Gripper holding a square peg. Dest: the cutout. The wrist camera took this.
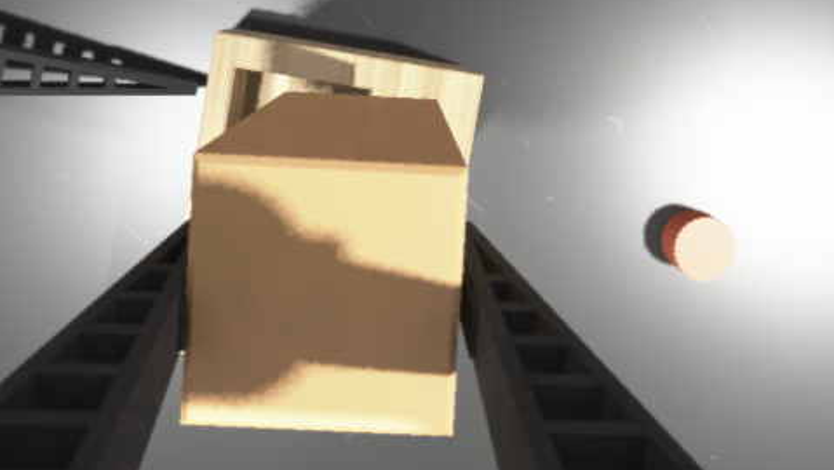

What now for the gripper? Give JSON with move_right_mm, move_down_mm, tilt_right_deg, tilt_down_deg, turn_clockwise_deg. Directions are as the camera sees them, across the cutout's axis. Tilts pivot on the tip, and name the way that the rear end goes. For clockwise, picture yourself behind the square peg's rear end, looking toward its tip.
{"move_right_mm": -19.7, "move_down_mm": -2.1, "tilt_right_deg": 3, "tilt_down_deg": 1, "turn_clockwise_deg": 6}

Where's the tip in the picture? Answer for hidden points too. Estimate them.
x=357, y=169

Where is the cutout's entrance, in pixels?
x=292, y=145

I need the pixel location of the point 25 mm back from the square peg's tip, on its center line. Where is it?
x=352, y=187

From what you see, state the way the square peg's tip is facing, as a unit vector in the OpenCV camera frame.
[-0.02, -0.04, 1.00]

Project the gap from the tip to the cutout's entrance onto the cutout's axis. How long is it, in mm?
Hard to tell when looking along the axis: roughly 27 to 55 mm. A side view would settle it.

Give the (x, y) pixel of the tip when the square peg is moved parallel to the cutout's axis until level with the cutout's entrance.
x=356, y=151
